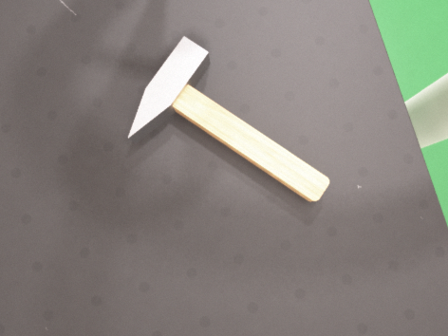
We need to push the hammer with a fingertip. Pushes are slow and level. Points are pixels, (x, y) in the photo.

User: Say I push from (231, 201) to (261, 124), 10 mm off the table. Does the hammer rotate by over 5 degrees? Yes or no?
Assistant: Yes
